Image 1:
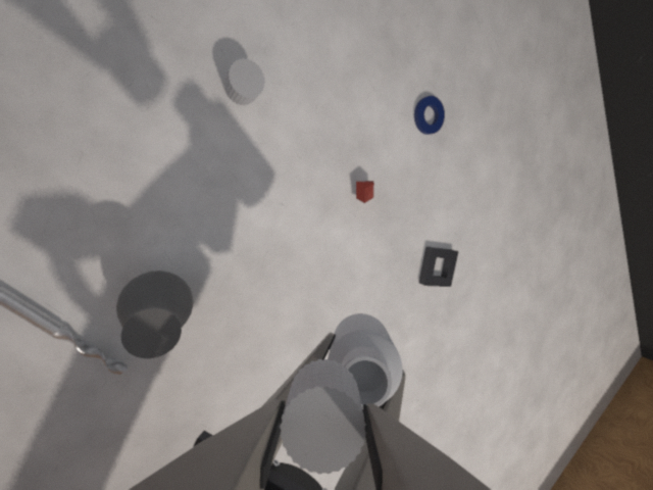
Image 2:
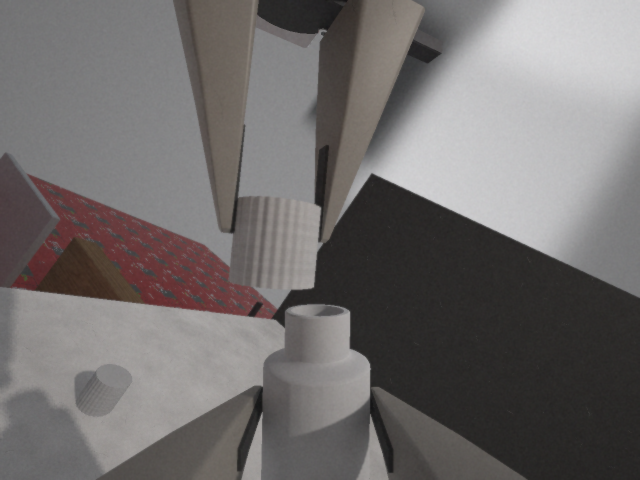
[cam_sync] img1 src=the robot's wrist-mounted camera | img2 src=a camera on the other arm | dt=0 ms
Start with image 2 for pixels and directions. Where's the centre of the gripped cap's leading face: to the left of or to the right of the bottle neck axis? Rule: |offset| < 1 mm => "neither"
Left
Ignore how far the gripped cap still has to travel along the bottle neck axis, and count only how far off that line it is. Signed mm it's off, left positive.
16 mm
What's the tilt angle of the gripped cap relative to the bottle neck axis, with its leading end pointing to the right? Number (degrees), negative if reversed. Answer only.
-4
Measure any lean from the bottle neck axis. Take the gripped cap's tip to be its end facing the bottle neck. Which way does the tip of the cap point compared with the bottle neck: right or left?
Left
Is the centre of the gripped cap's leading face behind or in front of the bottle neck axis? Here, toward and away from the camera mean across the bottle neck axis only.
In front
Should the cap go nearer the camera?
No
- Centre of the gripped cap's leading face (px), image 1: (324, 393)
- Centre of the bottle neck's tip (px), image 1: (365, 382)
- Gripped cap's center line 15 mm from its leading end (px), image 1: (323, 412)
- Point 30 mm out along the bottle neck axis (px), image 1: (370, 416)
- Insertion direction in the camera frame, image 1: [0.08, 0.06, 0.99]
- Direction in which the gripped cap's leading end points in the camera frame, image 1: [0.01, 0.04, 1.00]
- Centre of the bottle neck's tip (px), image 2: (317, 310)
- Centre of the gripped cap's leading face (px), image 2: (272, 283)
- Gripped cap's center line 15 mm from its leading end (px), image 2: (276, 238)
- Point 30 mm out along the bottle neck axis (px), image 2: (318, 227)
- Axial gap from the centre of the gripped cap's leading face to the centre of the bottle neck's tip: 11 mm
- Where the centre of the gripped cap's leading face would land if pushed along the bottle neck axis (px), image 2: (271, 315)
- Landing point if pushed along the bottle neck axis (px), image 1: (326, 383)
